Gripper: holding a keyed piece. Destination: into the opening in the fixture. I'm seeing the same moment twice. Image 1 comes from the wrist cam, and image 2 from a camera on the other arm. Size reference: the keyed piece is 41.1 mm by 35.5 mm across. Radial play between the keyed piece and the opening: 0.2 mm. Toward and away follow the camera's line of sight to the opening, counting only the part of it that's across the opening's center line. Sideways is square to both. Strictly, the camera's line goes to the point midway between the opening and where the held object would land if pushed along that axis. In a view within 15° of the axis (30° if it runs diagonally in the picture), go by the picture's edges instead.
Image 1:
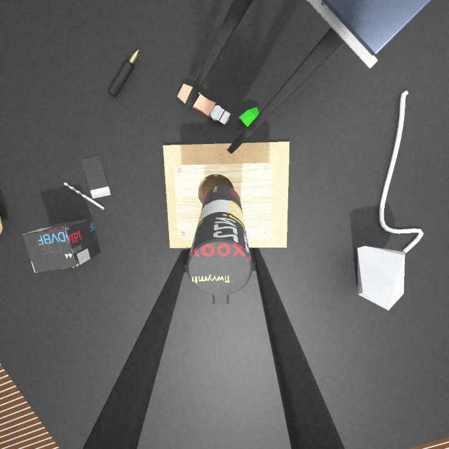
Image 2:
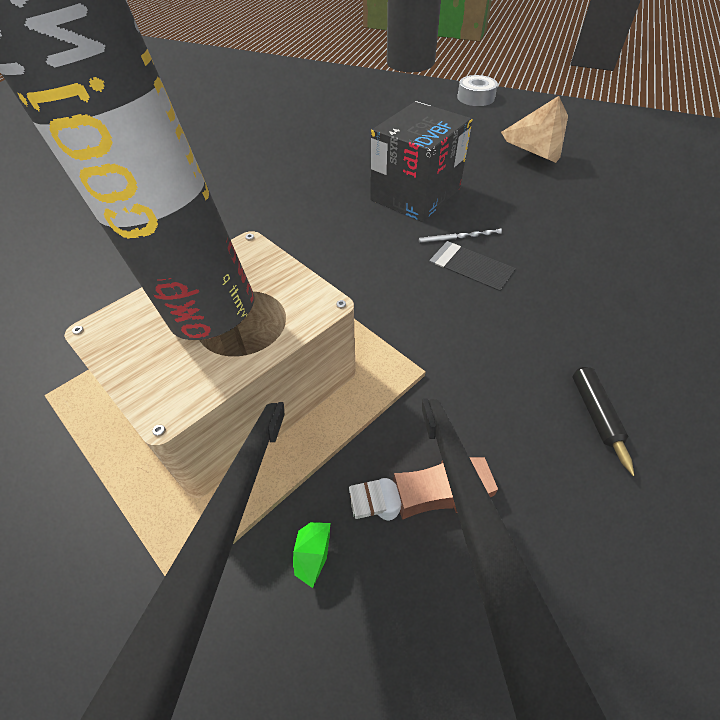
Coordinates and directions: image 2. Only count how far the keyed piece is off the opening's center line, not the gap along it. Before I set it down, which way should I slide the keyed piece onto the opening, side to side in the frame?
Right

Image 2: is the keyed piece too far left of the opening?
yes

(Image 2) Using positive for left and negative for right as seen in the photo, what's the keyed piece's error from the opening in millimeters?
+9.3 mm

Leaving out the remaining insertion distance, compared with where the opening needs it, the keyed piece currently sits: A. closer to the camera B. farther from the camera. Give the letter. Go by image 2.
B

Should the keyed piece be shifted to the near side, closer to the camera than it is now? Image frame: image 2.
Yes

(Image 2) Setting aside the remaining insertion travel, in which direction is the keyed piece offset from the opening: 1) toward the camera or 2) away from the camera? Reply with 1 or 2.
2

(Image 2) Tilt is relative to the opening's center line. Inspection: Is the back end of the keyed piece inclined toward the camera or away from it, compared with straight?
The back end is inclined 7.5° away from the camera.

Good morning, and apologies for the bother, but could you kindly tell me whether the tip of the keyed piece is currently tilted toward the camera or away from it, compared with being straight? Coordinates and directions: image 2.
Toward

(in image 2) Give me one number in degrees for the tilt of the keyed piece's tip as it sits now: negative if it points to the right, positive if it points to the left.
-6.5°

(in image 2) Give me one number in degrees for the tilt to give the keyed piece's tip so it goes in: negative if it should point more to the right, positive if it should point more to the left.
+6.5°
